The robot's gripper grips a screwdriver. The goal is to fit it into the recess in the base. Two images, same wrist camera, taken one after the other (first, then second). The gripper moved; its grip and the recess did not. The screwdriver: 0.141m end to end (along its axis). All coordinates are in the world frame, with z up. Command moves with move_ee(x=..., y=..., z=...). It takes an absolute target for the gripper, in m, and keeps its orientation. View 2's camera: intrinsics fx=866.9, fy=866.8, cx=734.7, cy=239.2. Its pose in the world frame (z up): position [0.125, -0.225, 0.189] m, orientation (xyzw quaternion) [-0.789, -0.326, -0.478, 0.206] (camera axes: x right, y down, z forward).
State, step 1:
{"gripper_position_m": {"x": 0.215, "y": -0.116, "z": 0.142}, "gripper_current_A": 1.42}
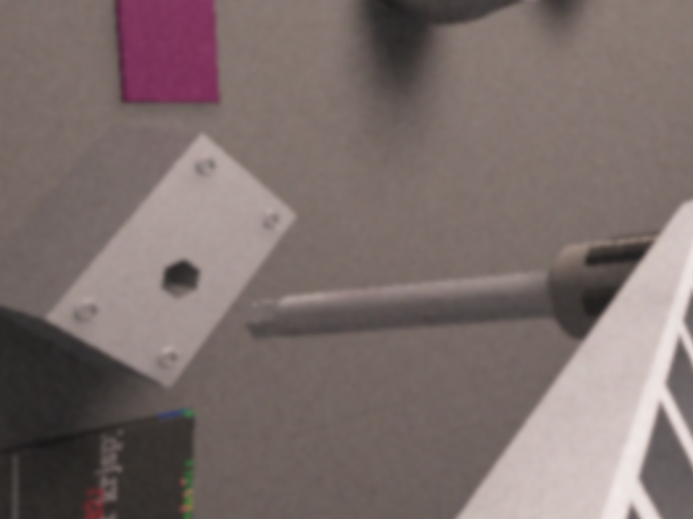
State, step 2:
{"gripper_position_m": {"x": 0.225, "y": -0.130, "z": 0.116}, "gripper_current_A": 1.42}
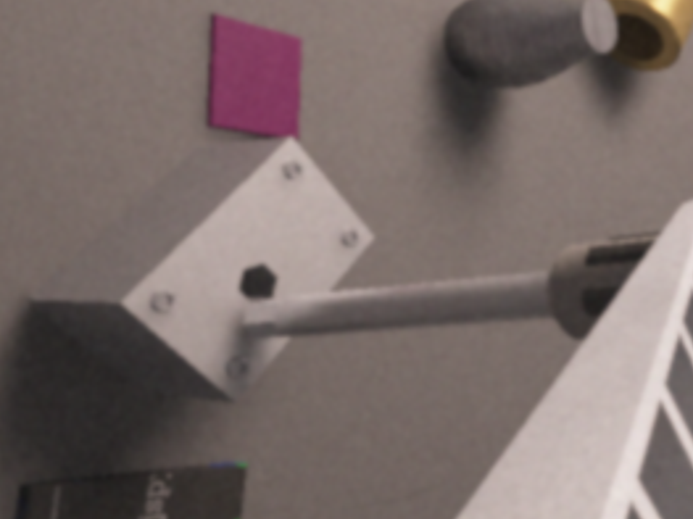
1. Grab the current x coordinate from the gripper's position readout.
0.225 m

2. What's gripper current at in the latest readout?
1.42 A

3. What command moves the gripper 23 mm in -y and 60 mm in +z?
move_ee(x=0.225, y=-0.153, z=0.176)
